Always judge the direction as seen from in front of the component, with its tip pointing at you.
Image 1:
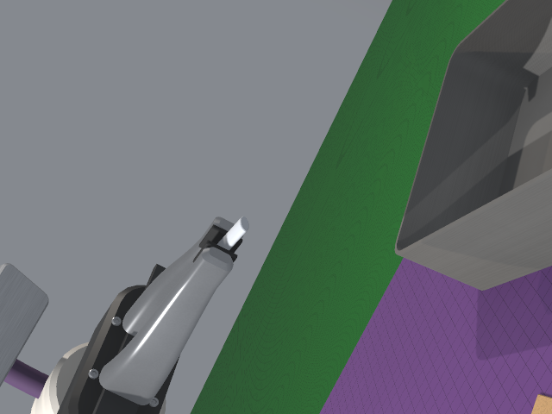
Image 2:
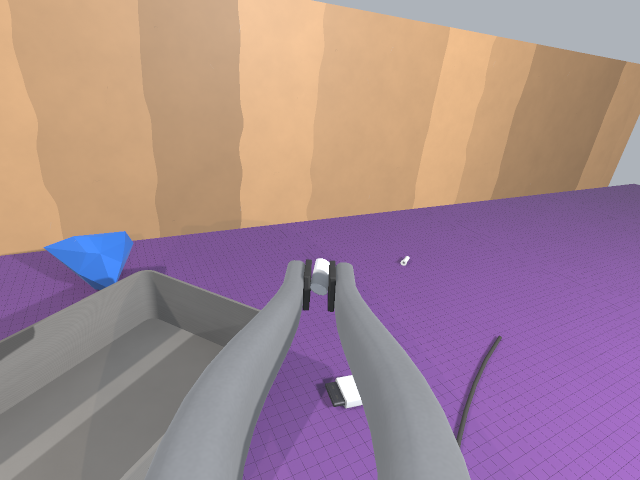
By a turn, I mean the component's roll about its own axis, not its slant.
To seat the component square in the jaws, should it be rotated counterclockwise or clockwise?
clockwise
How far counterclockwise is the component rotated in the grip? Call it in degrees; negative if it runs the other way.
24
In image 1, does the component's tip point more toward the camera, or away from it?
toward
